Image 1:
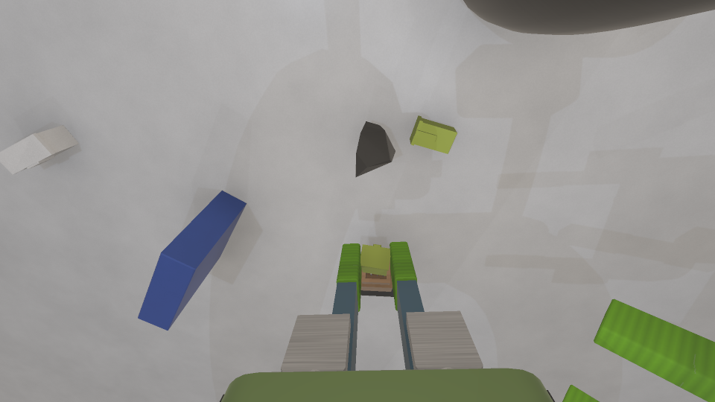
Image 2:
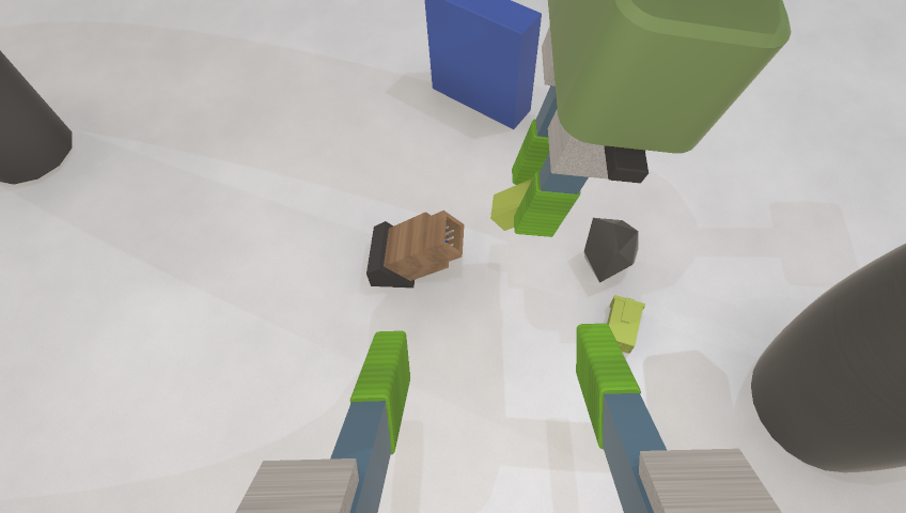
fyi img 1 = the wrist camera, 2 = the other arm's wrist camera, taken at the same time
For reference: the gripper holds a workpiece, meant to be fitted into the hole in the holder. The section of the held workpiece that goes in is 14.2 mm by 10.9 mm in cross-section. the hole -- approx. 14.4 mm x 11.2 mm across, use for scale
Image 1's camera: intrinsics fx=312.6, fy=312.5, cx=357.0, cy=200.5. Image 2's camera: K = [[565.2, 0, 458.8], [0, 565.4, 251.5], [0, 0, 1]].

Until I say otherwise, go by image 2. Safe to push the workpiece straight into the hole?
No. Turn the workpiece 7 degrees counterclockwise, as seen from its tail end. Shift the workpiece 1 mm down in the image and 1 mm farther from the camera. Then push it straight in.
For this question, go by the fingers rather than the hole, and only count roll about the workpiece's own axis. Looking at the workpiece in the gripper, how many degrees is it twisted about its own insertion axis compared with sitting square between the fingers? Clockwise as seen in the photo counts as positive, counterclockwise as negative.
11°
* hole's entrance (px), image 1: (376, 270)
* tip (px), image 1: (375, 265)
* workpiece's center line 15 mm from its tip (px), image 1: (375, 260)
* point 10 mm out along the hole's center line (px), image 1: (376, 268)
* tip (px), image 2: (498, 213)
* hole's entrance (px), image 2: (452, 233)
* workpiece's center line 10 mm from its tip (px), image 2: (516, 206)
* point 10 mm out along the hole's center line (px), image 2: (468, 227)
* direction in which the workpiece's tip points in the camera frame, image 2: [-0.76, 0.28, 0.58]
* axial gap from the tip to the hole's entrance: 29 mm
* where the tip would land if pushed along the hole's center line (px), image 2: (450, 232)
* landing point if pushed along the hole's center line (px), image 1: (376, 272)
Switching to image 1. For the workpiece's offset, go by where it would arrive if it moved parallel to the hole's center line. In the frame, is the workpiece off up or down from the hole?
down
